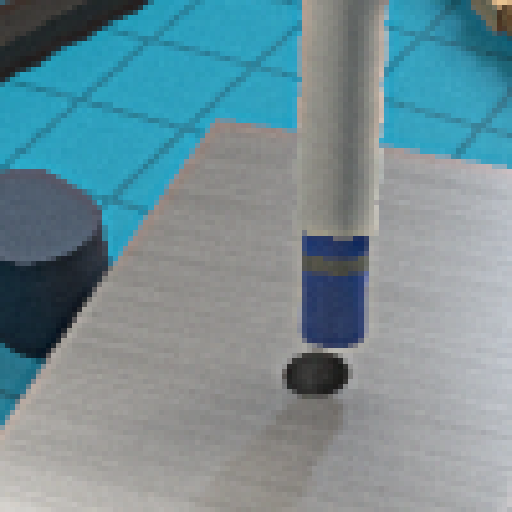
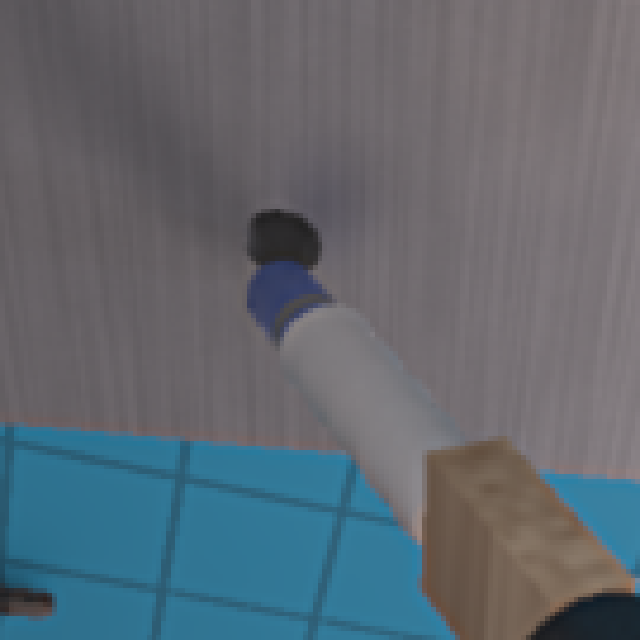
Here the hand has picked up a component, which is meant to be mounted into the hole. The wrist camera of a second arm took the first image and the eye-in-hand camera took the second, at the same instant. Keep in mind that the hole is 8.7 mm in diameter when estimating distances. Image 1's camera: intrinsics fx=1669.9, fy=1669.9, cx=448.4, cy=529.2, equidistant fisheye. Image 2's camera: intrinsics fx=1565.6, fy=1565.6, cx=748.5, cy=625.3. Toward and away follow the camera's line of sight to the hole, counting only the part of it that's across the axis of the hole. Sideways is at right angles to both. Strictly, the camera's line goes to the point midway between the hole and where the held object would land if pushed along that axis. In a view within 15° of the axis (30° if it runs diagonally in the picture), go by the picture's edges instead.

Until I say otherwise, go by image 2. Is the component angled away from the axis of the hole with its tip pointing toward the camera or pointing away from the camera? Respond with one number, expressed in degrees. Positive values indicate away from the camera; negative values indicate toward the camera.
11

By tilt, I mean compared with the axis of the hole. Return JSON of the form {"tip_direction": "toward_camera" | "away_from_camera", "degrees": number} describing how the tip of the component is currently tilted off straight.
{"tip_direction": "away_from_camera", "degrees": 11}

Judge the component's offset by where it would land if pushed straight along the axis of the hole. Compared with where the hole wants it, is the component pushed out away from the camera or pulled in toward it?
Pushed out

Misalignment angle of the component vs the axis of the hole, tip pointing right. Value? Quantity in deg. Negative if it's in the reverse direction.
-26
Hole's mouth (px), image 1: [316, 374]
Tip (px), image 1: [332, 341]
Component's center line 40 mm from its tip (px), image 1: [344, 17]
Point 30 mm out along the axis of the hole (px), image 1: [305, 182]
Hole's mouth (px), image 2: [282, 243]
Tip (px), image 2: [277, 290]
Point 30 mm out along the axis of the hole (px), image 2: [247, 399]
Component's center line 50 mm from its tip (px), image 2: [476, 532]
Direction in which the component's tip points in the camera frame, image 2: [-0.55, -0.58, 0.60]
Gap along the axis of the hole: 6.1 mm
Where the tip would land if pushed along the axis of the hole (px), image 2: [284, 261]
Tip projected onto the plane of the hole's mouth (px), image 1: [334, 377]
